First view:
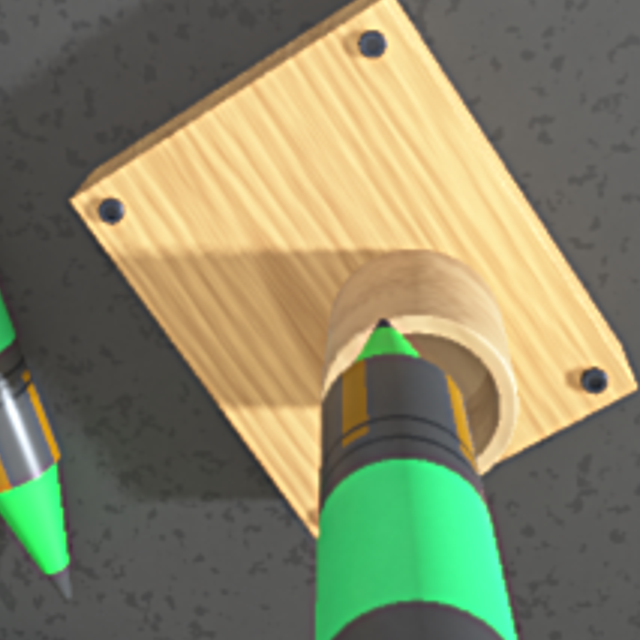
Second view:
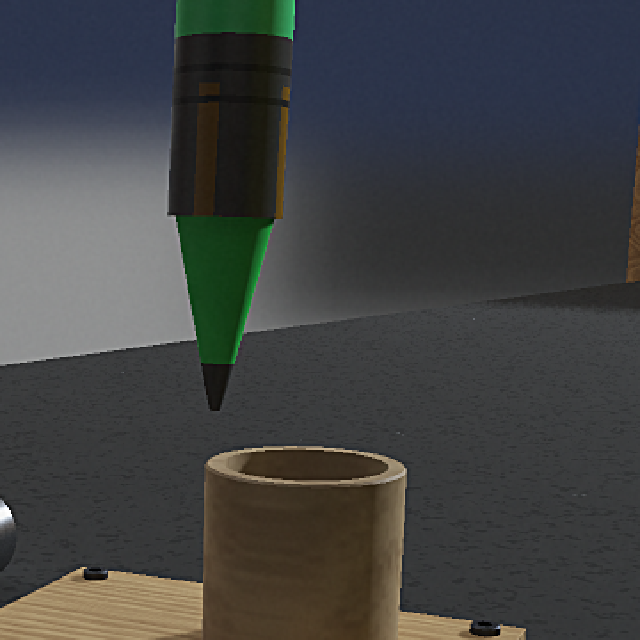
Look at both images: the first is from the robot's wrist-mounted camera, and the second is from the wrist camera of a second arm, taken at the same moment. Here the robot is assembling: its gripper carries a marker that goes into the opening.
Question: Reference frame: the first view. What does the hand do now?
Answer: Swing the marker's rear end 3 degrees left, pivoting on its leading end. Shift the marker 5.0 mm right and 16.8 mm away from the camera. Then slide it straight in.
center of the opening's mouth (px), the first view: (418, 407)
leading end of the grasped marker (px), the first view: (383, 324)
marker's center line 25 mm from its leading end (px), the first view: (390, 399)
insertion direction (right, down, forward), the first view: [0.12, -0.28, 0.95]
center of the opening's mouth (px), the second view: (304, 464)
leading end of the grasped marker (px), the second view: (215, 409)
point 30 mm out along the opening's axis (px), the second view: (312, 267)
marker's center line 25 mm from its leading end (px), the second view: (222, 252)
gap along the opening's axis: 6.6 mm
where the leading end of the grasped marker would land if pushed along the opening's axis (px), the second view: (214, 450)
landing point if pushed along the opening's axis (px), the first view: (383, 306)
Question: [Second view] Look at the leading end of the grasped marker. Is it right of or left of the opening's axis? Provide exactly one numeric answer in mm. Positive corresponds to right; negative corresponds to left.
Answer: -14.3
